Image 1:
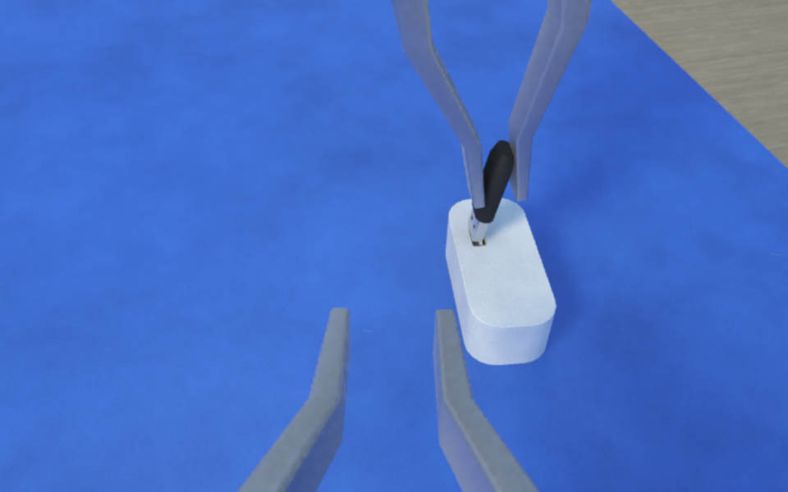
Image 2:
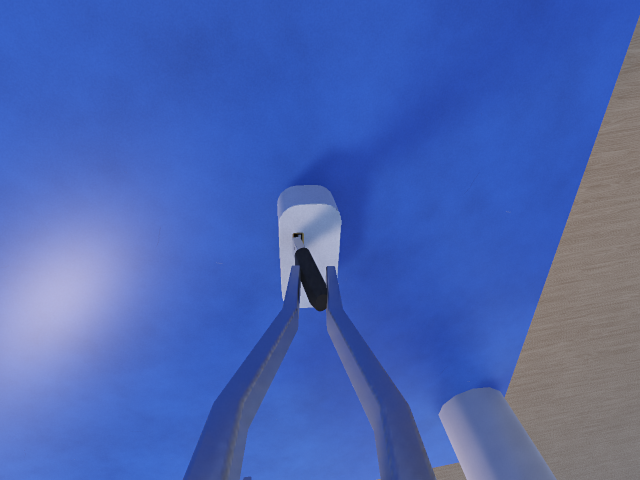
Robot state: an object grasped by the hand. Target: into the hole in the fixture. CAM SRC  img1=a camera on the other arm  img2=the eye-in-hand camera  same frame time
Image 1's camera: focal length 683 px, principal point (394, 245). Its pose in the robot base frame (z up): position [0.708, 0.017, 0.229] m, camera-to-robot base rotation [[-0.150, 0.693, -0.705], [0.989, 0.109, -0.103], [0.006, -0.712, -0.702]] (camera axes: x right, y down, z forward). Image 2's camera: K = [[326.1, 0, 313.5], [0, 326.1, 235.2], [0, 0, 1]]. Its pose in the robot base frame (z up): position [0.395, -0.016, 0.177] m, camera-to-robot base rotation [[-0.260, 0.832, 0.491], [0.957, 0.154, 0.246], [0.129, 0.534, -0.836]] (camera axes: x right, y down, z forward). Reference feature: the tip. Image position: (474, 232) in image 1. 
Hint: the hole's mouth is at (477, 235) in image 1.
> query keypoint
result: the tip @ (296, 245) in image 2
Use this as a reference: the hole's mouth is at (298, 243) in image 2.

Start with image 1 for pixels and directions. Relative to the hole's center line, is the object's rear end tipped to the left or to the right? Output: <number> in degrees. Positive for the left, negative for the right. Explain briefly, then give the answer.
Tip at (474, 232)
30 mm back along its center line: (494, 179)
If it were straight, that would be at (481, 177)
The difference has a component of 13.2 px to the right
At about 2.52 px/mm, that's 13.2 / 2.52 = 5.2 mm
Its rear end leans asin(5.2 / 30) = 10° that way, so its tip points to the left
Final answer: -10
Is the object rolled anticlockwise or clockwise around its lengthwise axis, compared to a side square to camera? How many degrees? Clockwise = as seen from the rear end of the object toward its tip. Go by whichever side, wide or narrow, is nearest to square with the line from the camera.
anticlockwise, 24°
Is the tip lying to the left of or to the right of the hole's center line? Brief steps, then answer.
Tip at (474, 232), hole at (477, 235)
Gap along the axis ≈ 2.2 mm
Pushed straight in, it lands at (474, 235)
Its miss has a component of 2.9 px to the left
Scale that way ≈ 2.33 px/mm
Offset = 2.9 / 2.33 = 1.2 mm
Final answer: left
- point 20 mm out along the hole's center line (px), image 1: (481, 200)
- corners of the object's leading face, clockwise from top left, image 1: (467, 222), (477, 222), (482, 242), (472, 241)
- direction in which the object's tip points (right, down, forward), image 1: [-0.18, 0.69, 0.70]
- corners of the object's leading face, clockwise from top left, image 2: (292, 237), (300, 236), (300, 253), (292, 255)
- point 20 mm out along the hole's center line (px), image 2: (301, 264)
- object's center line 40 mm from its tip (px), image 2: (318, 294)
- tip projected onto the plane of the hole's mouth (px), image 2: (295, 243)
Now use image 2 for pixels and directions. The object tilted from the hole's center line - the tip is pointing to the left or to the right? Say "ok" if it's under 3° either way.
left
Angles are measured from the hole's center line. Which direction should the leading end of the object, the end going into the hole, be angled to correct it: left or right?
right
